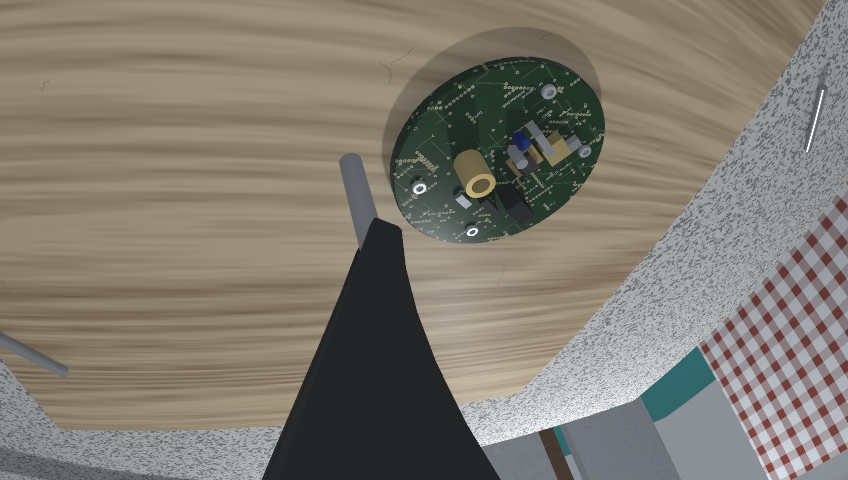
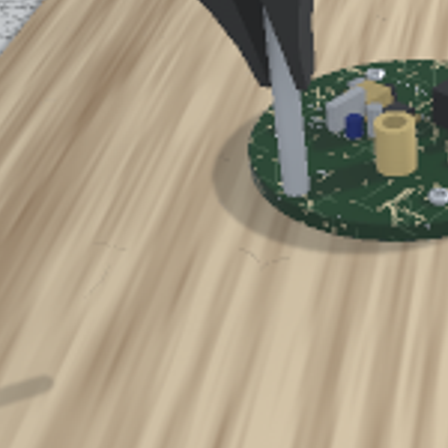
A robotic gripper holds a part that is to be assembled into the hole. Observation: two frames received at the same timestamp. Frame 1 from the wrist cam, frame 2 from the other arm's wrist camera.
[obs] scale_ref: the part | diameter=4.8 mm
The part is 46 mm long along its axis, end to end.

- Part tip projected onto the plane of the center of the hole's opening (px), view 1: (343, 134)
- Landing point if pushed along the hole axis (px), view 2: (301, 234)
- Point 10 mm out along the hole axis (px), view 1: (494, 211)
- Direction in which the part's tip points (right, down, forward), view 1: [-0.29, -0.74, 0.61]
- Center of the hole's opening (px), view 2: (394, 122)
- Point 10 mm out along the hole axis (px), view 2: (391, 80)

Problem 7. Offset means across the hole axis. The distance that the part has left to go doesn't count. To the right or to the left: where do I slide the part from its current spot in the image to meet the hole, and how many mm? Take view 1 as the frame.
To the right, 26 mm

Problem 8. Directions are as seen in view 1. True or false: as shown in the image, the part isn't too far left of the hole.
False
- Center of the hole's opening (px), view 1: (480, 186)
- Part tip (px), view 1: (350, 161)
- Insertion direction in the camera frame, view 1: [-0.29, -0.74, 0.61]
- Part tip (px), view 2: (296, 189)
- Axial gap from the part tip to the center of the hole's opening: 10 mm
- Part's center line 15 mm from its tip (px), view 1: (363, 210)
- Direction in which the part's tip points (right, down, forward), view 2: [0.05, 0.81, 0.58]
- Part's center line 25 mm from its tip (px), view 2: (283, 67)

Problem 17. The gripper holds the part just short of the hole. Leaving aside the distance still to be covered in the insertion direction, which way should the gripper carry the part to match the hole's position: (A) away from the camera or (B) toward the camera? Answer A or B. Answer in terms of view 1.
A

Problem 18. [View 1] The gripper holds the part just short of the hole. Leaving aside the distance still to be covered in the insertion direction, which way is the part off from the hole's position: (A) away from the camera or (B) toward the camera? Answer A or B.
B
